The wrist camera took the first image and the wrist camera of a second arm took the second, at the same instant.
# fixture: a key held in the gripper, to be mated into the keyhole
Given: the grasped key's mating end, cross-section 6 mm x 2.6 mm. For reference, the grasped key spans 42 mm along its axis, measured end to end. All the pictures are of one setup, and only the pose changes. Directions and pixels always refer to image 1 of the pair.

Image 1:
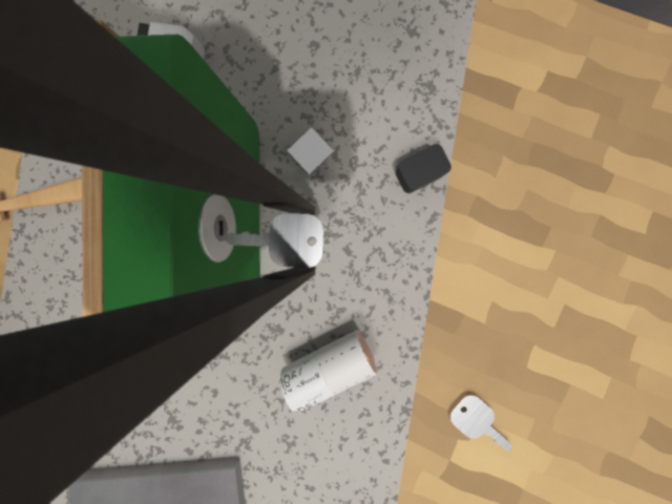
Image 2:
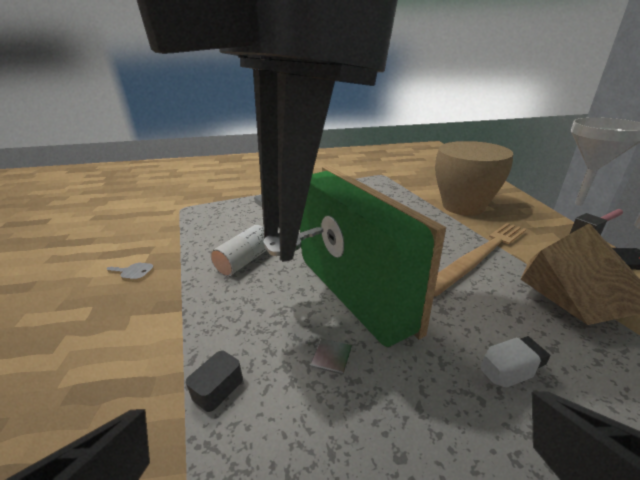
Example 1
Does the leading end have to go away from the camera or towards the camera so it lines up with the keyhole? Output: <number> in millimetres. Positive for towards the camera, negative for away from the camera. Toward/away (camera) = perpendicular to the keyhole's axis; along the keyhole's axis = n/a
-5.5
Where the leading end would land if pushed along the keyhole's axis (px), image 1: [214, 237]
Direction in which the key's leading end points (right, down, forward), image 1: [-1.00, -0.05, -0.01]

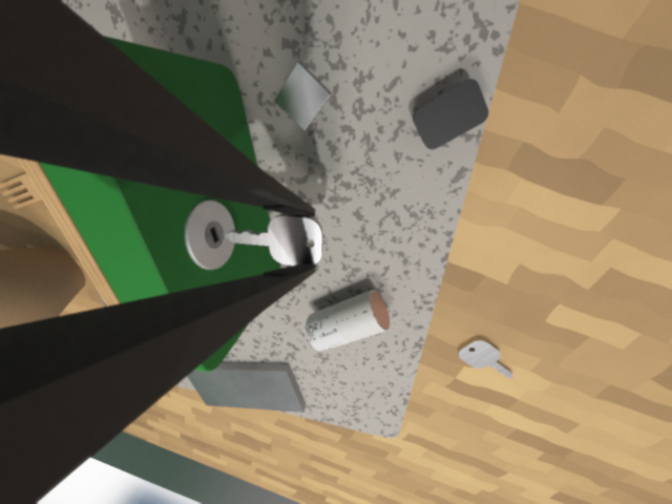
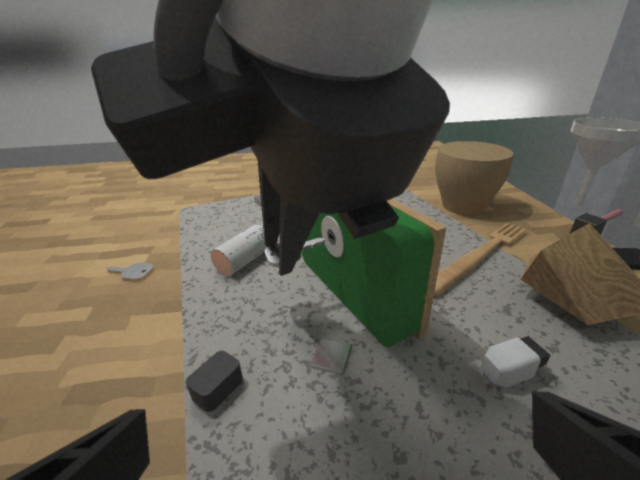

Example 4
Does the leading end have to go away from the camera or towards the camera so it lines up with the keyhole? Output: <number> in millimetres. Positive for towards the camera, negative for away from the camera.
1.2

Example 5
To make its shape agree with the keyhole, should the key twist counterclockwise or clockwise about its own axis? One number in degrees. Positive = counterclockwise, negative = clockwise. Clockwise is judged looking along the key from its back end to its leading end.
2
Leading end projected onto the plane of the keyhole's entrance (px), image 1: [216, 234]
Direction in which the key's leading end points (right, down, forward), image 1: [-0.99, -0.08, 0.08]

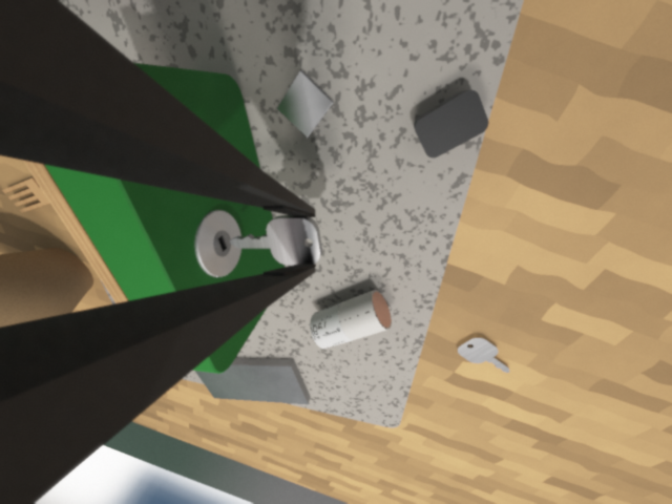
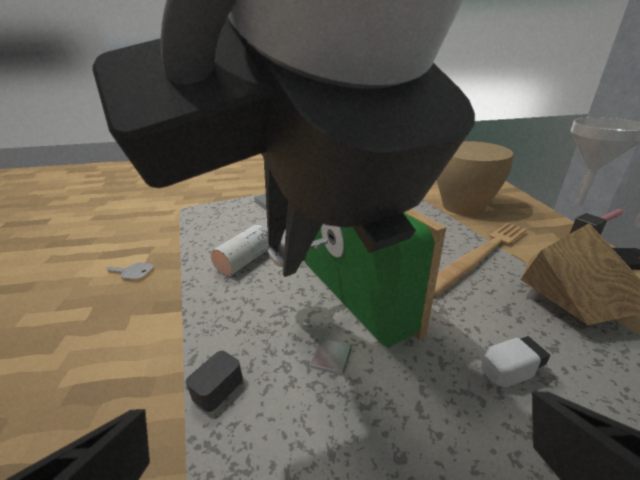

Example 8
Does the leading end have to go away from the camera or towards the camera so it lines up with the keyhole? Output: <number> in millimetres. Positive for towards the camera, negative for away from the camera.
1.7
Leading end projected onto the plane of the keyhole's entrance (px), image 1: [224, 241]
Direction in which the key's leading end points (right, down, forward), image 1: [-0.98, 0.00, 0.22]

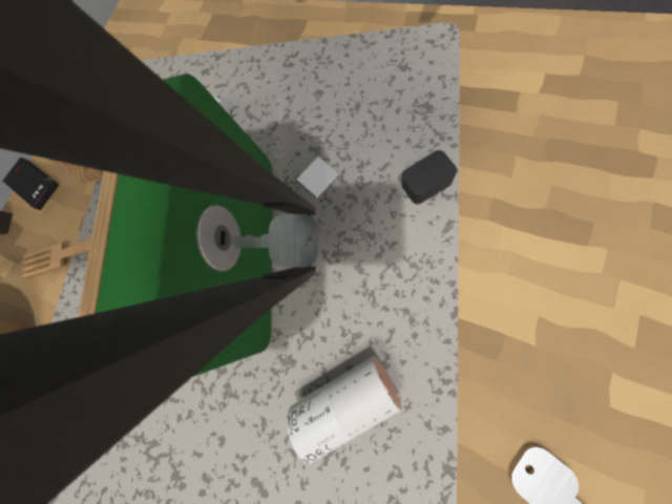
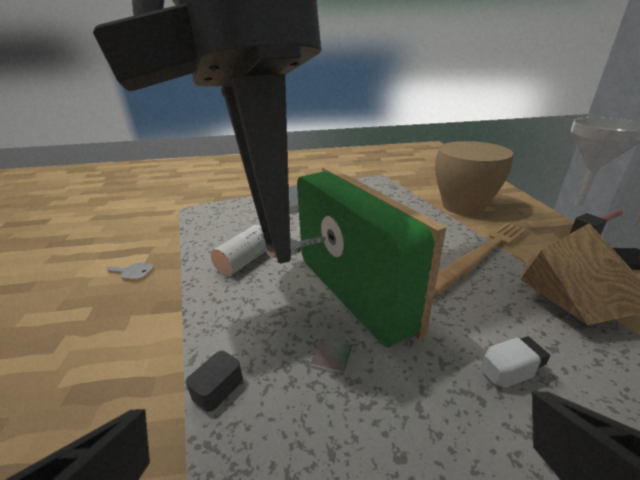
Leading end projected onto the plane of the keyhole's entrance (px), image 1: [223, 241]
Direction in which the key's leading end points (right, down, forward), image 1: [-0.98, 0.00, 0.22]
